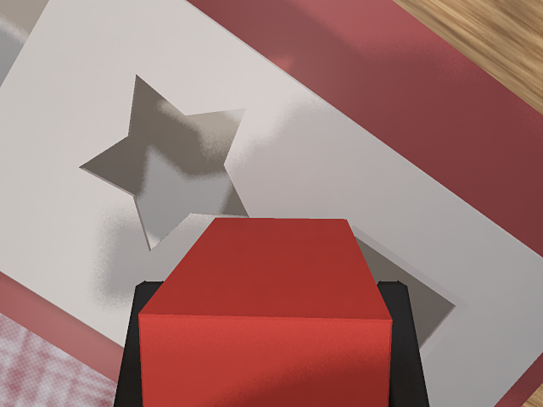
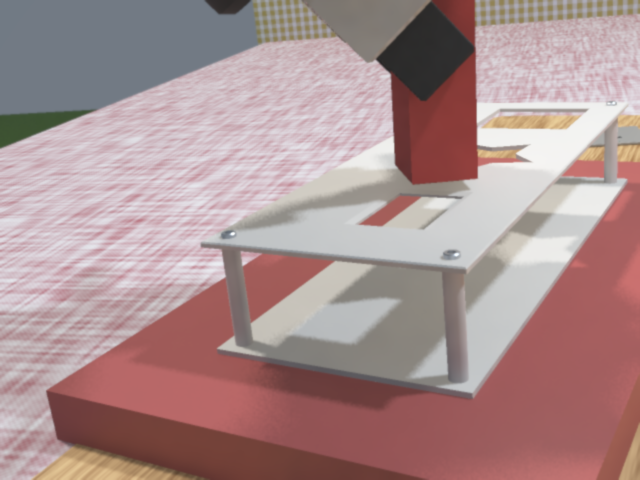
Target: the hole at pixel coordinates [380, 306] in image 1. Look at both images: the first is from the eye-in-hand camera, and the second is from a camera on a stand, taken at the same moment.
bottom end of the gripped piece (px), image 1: x=280, y=260
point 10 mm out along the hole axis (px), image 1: x=389, y=325
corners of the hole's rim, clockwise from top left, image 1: x=355, y=237, x=457, y=307, x=403, y=371, x=303, y=305
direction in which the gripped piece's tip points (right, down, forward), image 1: [0.05, -0.18, 0.98]
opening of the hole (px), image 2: x=410, y=207
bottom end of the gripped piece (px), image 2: x=434, y=172
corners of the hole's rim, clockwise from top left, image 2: x=353, y=221, x=399, y=190, x=463, y=193, x=423, y=227
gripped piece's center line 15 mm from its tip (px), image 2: x=432, y=122
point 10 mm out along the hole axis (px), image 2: x=408, y=172
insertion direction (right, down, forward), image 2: [0.10, 0.94, 0.32]
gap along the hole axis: 2.8 mm
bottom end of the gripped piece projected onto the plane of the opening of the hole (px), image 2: x=434, y=181
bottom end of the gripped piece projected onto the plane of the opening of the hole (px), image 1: x=280, y=256
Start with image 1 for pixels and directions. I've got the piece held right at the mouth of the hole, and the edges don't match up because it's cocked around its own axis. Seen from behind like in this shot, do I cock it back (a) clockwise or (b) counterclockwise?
a
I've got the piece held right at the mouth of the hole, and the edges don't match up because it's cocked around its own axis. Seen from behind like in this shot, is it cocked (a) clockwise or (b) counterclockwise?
b
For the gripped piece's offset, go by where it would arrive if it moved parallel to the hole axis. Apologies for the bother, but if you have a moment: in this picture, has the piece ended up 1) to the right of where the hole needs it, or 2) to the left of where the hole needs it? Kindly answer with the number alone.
2
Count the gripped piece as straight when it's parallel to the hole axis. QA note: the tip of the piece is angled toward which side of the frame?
Right
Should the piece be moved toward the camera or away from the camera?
away from the camera
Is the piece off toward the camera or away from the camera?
toward the camera
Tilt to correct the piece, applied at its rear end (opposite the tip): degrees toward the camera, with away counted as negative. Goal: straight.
-3°
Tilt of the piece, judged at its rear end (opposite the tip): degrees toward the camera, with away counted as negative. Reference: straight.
3°
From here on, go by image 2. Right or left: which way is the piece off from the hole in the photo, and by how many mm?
Right, 7.4 mm
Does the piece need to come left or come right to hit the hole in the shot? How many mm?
Left, 7.4 mm
